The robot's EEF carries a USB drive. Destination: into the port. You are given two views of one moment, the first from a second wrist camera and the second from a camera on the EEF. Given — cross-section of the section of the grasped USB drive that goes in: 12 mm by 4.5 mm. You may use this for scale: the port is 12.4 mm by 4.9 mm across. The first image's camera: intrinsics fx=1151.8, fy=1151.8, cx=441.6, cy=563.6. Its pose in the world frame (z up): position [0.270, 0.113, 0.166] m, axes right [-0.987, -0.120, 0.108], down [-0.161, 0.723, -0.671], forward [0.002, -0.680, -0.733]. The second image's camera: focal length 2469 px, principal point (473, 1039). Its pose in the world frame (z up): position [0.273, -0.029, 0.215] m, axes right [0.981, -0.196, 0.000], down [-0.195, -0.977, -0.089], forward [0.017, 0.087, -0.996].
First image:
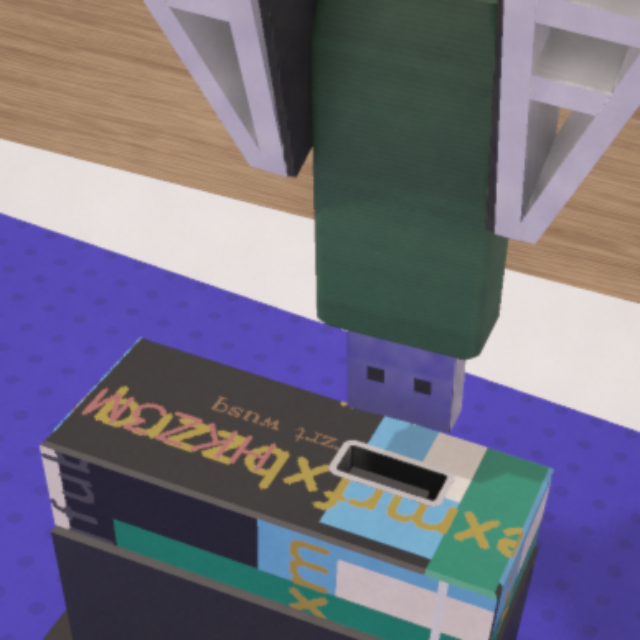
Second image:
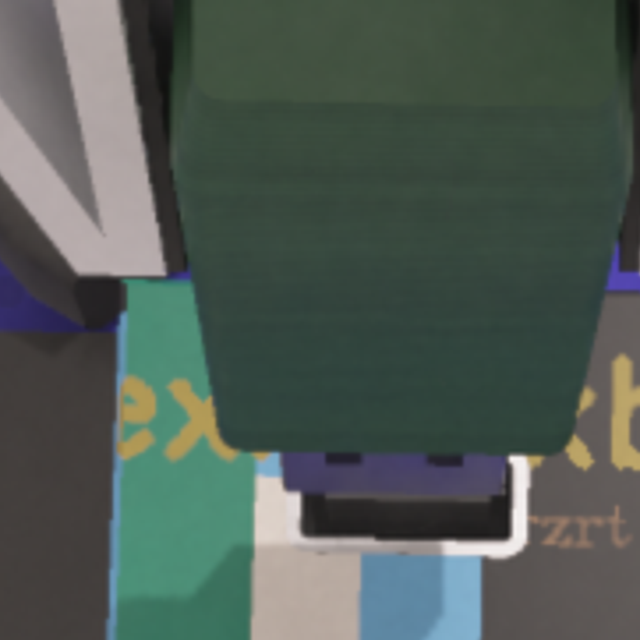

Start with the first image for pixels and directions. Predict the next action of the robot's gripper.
Tilt the USB drive's upper end 3 degrees right, pivoting on its leading end. Move the USB drive 1 mm left. Then slide it straight in.
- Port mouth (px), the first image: (392, 472)
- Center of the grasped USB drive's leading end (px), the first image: (404, 408)
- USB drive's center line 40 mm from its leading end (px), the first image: (421, 48)
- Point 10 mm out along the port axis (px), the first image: (399, 406)
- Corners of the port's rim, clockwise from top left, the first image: (350, 444), (448, 475), (434, 502), (334, 469)
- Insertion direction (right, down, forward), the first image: [-0.11, 0.67, 0.73]
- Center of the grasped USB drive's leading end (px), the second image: (393, 455)
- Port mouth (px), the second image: (407, 499)
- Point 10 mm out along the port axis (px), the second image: (401, 443)
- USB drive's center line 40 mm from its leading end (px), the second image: (403, 90)
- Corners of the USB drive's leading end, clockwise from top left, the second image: (283, 413), (503, 417), (503, 496), (282, 494)
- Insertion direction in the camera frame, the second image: [0.00, 0.09, 1.00]
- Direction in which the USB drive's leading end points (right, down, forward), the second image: [-0.04, 0.11, 0.99]
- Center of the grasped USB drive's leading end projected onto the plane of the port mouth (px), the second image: (398, 508)
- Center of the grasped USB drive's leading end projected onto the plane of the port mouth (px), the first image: (397, 471)
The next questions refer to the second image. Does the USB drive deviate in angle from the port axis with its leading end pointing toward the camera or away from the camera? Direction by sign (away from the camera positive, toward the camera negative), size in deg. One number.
-1
